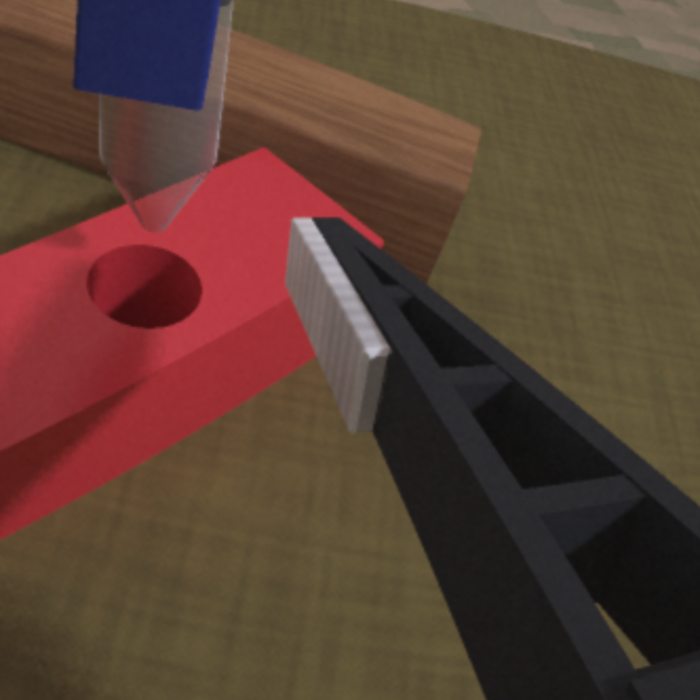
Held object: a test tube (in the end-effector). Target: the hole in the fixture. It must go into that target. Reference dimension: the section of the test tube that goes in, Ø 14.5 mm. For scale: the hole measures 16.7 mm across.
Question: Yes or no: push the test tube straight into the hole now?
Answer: No. Swing the test tube's back end 3.6° right and 5.5° to the far side, pivoting on its lower end. Then push it straight in.
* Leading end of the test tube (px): (154, 222)
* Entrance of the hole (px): (144, 284)
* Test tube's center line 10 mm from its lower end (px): (157, 168)
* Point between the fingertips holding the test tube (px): (163, 15)
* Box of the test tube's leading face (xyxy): [140, 213, 167, 232]

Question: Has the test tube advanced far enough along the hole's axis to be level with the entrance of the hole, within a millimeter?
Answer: No
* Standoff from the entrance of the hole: 11.9 mm
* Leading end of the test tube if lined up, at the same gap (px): (154, 222)
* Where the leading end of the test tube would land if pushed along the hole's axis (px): (144, 284)
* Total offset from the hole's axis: 0.0 mm
